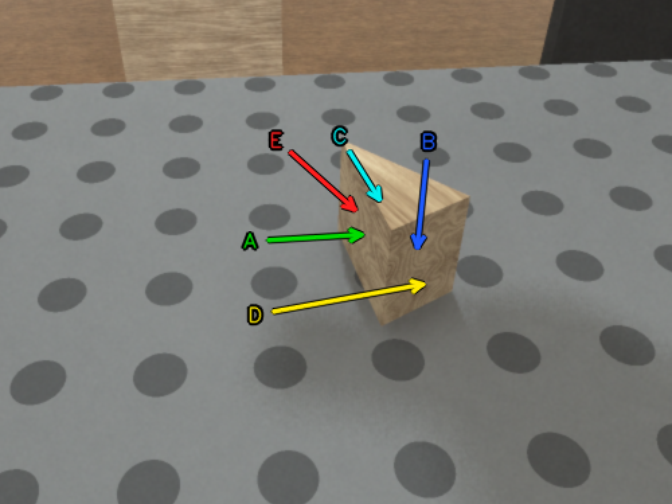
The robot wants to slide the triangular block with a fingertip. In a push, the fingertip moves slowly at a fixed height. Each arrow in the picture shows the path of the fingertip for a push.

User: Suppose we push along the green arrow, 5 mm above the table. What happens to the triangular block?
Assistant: It slides, and turns clockwise by about 50° (seen from above).
